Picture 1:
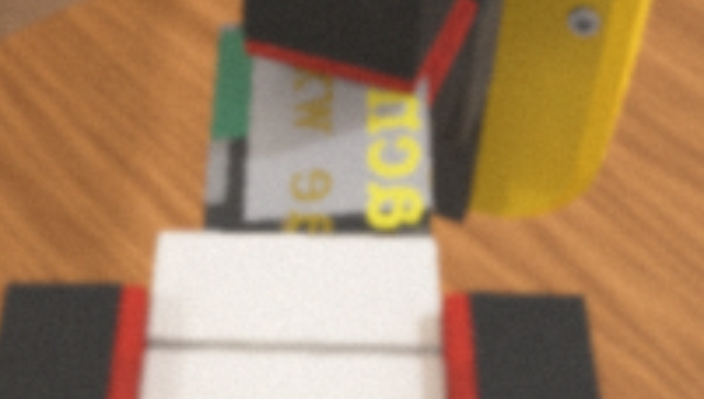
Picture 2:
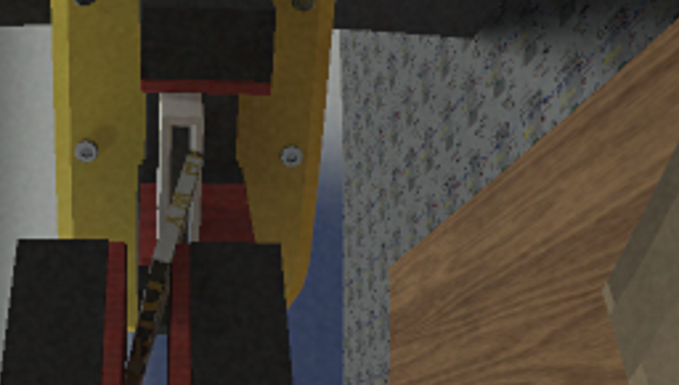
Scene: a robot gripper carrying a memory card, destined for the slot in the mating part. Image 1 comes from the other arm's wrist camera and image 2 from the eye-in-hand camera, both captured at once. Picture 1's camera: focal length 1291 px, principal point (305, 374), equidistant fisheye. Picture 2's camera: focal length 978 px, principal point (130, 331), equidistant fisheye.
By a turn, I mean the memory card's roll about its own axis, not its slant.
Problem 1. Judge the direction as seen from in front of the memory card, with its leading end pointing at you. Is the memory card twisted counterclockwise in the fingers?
yes
